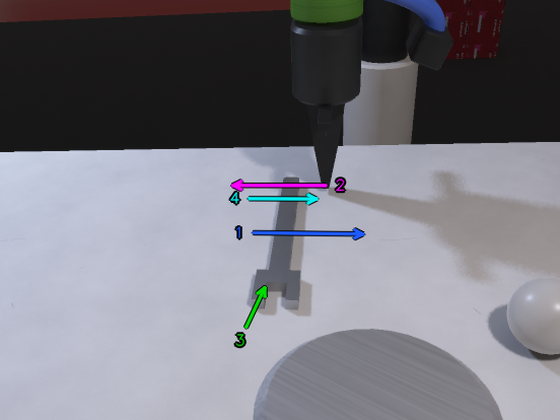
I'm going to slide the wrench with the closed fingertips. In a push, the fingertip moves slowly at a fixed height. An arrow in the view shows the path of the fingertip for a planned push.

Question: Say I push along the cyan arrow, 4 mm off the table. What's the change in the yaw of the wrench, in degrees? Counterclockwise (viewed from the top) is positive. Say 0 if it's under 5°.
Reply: -19
